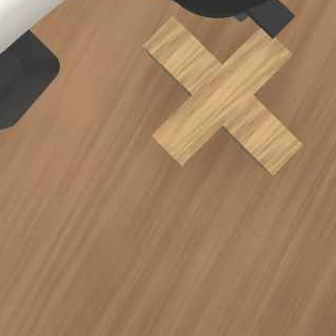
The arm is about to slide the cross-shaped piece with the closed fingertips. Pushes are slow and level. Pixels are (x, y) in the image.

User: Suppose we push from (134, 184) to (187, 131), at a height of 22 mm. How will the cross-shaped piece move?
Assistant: It slides along with almost no turn.
